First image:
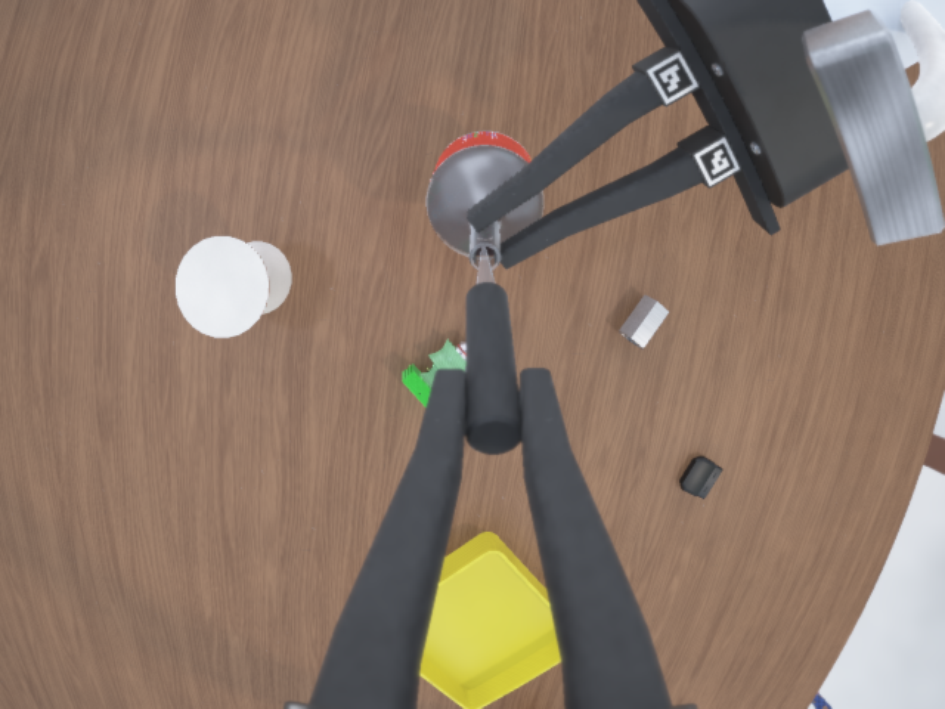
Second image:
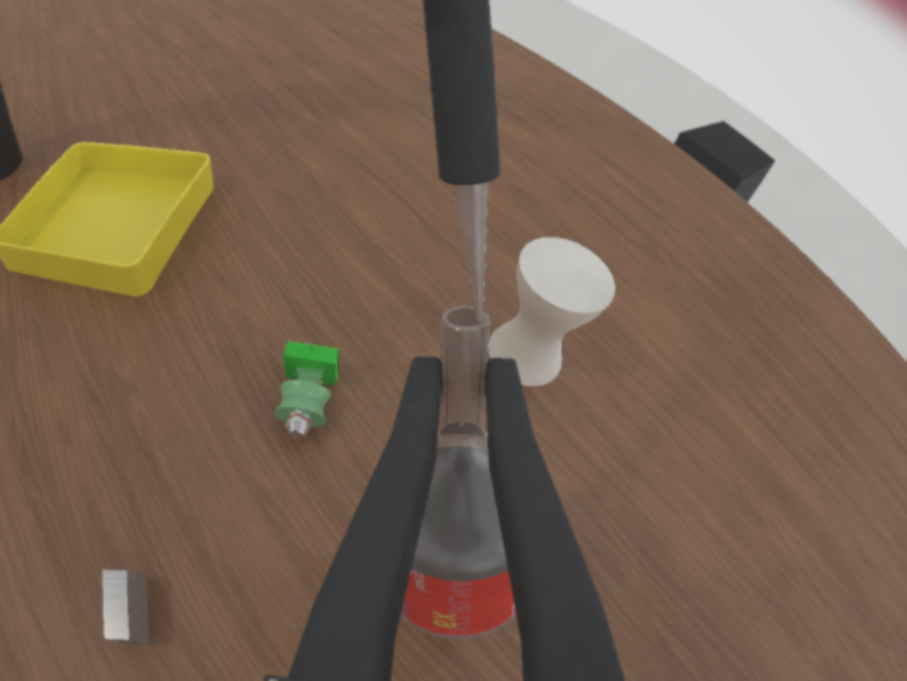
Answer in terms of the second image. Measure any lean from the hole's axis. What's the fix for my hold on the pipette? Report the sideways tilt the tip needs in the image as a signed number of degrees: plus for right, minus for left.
-5°
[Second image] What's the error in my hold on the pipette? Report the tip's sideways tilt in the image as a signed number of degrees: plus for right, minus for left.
5°
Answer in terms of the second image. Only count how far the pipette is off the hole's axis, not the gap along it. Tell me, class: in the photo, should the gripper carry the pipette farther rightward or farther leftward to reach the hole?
It should carry it farther leftward.
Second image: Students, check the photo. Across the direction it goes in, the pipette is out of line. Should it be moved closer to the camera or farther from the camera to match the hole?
Farther
